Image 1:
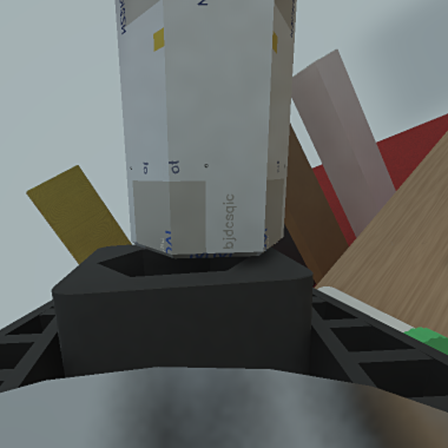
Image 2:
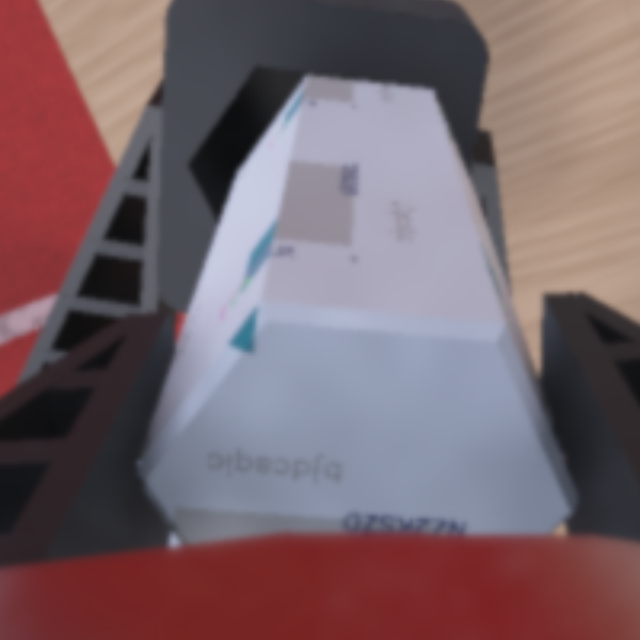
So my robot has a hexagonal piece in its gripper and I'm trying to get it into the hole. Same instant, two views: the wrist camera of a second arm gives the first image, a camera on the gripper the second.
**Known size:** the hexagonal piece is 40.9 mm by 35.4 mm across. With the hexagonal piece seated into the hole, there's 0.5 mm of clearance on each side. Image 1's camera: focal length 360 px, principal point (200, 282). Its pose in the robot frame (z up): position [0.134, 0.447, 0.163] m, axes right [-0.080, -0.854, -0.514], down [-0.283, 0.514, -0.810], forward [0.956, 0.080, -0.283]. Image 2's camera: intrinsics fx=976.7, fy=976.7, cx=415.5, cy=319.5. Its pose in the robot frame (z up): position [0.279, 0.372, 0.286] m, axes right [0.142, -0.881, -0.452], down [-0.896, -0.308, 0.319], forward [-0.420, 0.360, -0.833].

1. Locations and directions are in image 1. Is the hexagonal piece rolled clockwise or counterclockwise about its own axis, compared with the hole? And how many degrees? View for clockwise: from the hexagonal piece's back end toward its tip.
Counterclockwise, 0.5°
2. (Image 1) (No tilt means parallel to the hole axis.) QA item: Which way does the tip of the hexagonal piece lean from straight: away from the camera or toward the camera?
The tip leans 2.0° away from the camera.
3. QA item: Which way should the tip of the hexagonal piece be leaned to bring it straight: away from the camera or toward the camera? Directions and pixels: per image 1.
The tip should be leaned 2.0° toward the camera.
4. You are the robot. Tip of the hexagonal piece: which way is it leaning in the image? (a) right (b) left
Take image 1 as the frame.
b
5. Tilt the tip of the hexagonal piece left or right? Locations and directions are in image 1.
Right
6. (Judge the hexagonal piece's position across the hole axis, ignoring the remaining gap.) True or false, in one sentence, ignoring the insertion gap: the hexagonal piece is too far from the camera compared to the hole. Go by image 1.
True, it is too far from the camera.
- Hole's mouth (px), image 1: (177, 258)
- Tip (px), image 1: (208, 243)
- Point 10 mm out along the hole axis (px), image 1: (174, 220)
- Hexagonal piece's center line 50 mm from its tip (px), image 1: (207, 26)
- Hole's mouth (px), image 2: (309, 179)
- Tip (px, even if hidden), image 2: (359, 184)
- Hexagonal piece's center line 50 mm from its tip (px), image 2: (360, 309)
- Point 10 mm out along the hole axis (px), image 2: (304, 196)
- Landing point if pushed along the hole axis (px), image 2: (359, 179)
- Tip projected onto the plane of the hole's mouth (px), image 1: (209, 255)
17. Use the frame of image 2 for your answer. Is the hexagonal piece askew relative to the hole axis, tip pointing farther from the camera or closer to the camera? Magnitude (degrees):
Closer, 2.0°
